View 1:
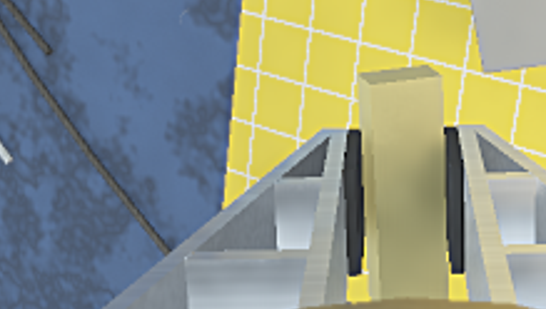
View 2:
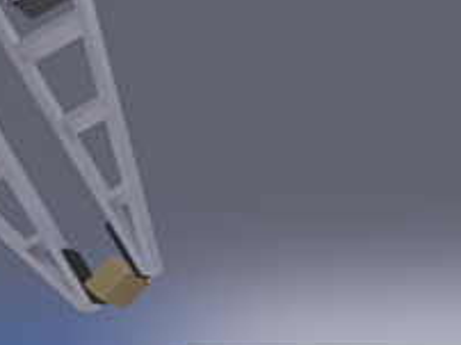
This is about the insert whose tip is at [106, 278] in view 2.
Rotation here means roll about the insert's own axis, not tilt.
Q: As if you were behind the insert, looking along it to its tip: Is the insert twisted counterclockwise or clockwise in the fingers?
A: Clockwise
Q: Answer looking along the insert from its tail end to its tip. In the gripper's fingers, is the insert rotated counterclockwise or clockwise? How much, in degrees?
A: 18 degrees clockwise
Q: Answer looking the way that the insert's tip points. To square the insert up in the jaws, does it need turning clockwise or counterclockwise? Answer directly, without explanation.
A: Counterclockwise
